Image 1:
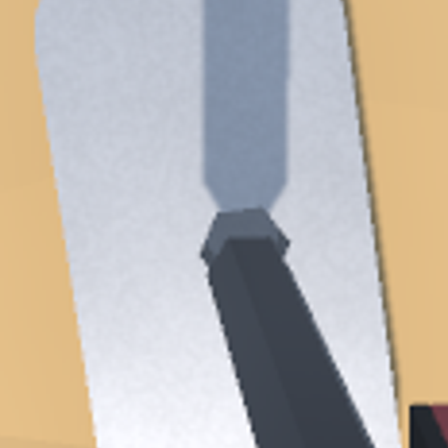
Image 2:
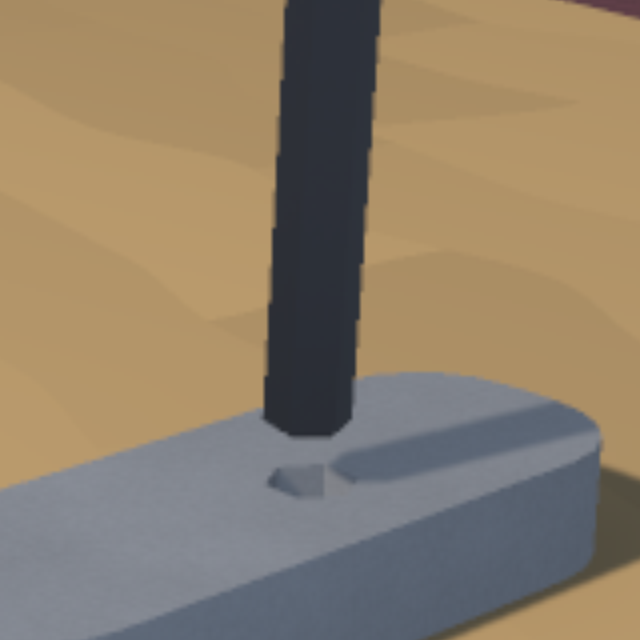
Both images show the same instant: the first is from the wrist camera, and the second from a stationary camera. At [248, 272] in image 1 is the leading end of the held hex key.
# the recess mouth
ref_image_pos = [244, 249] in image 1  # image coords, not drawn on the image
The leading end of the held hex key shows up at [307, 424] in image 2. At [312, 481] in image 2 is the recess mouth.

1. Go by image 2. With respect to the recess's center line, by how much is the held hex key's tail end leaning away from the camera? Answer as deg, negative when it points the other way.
-2

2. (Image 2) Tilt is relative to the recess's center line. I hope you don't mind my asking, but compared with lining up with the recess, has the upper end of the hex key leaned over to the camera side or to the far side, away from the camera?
Camera side

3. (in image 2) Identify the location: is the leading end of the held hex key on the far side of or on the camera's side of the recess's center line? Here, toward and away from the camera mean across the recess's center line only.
Camera's side

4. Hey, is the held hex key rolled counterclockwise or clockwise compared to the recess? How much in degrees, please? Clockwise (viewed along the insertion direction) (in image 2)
Clockwise, 8 degrees

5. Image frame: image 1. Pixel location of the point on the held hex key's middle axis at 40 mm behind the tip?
[298, 402]

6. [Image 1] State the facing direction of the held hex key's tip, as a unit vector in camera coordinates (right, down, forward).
[-0.05, -0.16, 0.99]

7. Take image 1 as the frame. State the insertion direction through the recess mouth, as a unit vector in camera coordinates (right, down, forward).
[0.00, -0.16, 0.99]

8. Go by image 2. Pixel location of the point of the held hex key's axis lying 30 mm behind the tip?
[327, 99]

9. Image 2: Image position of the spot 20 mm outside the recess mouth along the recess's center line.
[318, 270]

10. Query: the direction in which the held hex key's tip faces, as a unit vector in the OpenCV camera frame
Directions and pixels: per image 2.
[-0.01, 0.92, 0.39]

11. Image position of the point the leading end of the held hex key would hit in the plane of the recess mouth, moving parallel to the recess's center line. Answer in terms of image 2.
[305, 483]

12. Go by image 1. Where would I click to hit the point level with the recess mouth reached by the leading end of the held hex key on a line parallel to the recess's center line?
[246, 257]

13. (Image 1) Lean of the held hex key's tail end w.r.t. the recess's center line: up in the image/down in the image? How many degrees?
0 degrees

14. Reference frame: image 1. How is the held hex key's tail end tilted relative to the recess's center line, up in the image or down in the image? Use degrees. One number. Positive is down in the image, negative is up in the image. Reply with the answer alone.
0
